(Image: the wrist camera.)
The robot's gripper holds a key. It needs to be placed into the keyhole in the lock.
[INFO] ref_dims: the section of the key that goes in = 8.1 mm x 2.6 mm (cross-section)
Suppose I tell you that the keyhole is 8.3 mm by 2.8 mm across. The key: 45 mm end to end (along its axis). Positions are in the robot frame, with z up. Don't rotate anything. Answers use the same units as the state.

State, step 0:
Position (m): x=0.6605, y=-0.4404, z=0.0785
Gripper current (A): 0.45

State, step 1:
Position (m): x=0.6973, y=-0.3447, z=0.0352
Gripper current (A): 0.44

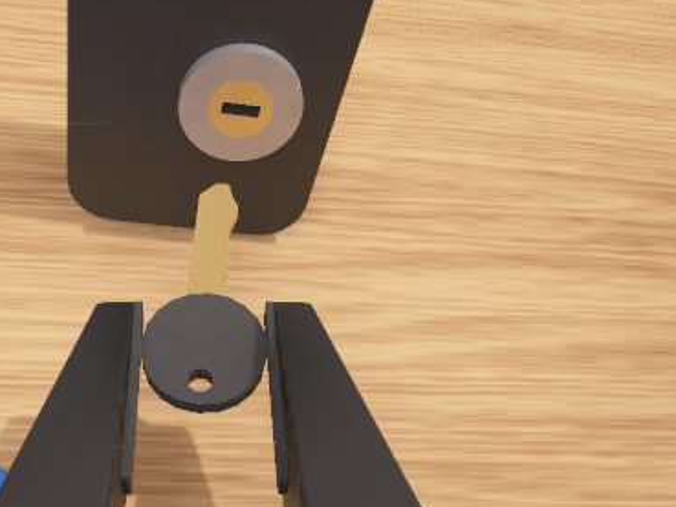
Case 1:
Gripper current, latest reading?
0.44 A
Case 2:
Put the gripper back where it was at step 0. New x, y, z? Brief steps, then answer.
Now at x=0.6973, y=-0.3447, z=0.0352
Move by x=-0.0368, y=-0.0957, z=0.0433
x: 0.6973 - 0.0368 = 0.6605
y: -0.3447 - 0.0957 = -0.4404
z: 0.0352 + 0.0433 = 0.0785
So: x=0.6605, y=-0.4404, z=0.0785
